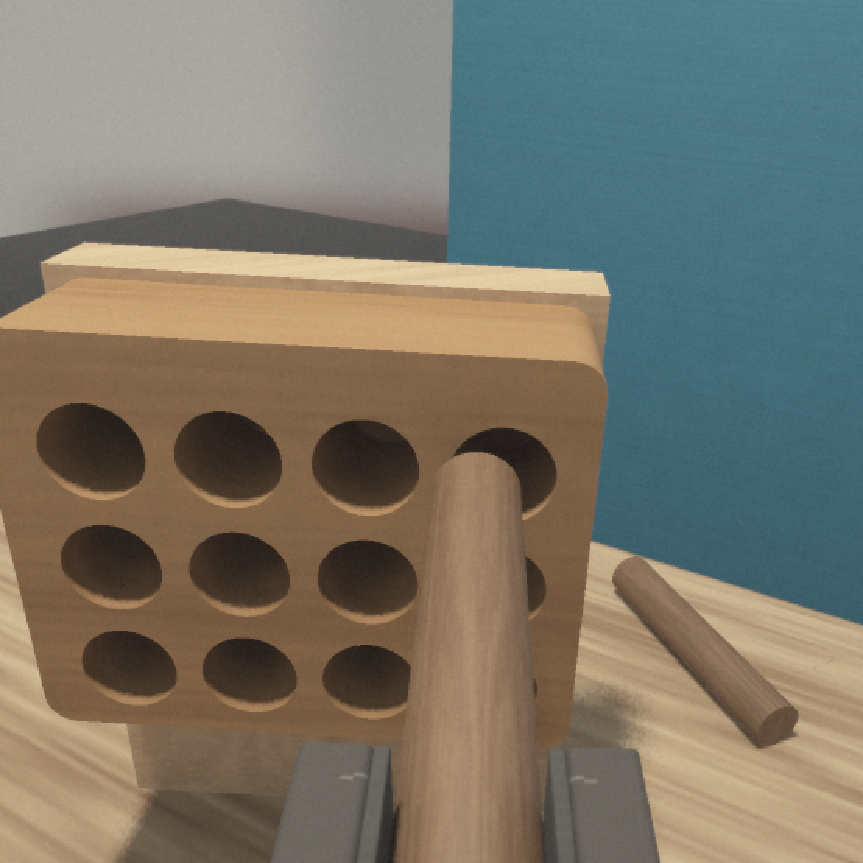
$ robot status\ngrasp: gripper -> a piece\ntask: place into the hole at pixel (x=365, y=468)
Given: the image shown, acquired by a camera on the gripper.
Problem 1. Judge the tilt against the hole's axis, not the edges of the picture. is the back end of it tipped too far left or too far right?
right

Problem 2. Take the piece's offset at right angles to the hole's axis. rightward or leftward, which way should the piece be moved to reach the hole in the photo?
leftward

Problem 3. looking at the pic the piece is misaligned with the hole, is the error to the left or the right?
to the right

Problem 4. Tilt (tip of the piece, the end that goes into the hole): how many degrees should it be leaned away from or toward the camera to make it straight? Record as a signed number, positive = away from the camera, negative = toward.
2°

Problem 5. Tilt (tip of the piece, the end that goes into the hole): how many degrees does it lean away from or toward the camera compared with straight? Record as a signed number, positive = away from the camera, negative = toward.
-2°
